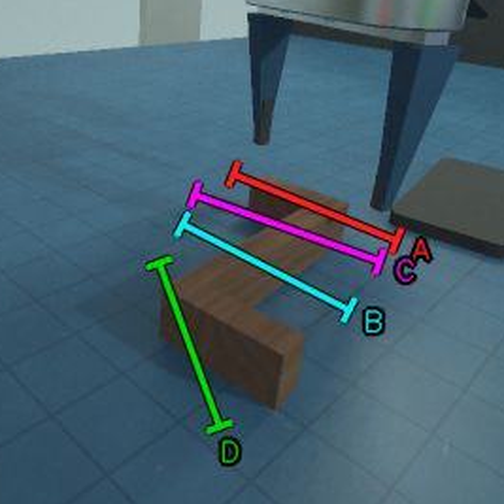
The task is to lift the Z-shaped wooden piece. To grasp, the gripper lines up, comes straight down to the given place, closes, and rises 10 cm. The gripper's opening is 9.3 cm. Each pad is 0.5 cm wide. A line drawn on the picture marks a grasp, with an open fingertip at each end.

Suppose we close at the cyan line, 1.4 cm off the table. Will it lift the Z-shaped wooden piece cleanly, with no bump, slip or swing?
Yes
